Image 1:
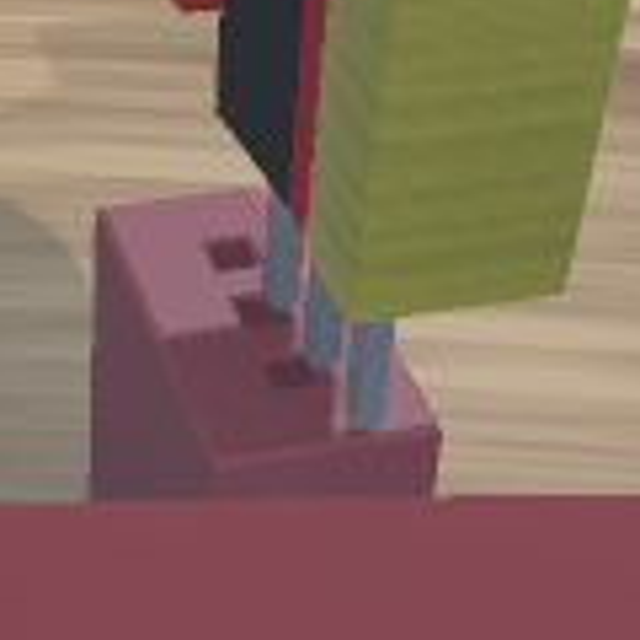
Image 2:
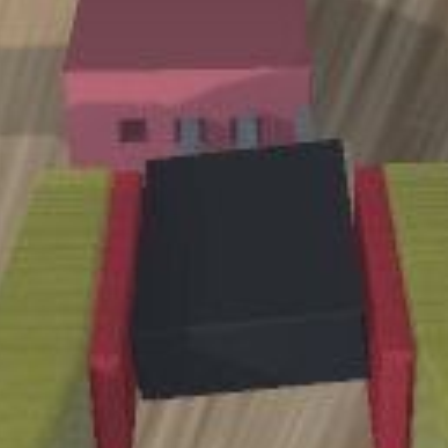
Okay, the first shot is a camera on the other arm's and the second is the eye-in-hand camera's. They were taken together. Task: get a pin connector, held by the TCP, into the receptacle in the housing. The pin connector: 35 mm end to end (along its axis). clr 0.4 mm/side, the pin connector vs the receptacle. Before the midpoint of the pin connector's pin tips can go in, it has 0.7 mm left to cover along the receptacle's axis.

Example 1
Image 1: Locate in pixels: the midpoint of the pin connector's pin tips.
[320, 356]

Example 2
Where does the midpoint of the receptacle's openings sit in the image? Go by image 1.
[261, 309]

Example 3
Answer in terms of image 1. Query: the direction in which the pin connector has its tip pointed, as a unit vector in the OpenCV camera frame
[-0.01, 0.70, 0.72]

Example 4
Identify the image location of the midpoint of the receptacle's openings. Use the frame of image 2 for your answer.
[189, 132]

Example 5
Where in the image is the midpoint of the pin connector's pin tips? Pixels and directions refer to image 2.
[246, 120]

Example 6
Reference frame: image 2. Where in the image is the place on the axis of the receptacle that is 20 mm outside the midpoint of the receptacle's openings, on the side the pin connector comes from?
[182, 254]

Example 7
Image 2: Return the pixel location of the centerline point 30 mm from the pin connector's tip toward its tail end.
[250, 318]

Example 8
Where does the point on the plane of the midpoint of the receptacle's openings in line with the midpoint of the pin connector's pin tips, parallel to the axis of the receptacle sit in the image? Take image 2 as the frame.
[246, 116]

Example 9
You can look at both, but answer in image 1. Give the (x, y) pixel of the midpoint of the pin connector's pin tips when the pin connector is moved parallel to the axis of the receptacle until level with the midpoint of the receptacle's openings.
[319, 366]

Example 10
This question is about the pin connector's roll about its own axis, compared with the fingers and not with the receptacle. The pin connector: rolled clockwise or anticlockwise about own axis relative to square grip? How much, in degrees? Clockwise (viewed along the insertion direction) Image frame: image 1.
anticlockwise, 6 deg

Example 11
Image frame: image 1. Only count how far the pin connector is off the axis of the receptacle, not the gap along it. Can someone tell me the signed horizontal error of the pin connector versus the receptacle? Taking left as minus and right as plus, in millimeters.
+3.3 mm

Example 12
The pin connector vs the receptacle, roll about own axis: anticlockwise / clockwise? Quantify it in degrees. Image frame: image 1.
anticlockwise, 6 deg

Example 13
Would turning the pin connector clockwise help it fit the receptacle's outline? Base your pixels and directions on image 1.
Yes.

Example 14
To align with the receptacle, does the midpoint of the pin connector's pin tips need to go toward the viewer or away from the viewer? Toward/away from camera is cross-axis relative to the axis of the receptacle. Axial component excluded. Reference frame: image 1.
away

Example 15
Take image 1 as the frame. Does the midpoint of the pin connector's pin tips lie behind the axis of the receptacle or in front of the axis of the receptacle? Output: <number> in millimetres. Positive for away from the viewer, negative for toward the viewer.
-4.3

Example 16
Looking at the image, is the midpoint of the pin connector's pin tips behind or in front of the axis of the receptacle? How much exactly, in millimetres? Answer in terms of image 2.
in front, 1.7 mm

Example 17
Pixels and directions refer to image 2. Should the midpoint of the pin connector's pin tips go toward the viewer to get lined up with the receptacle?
no
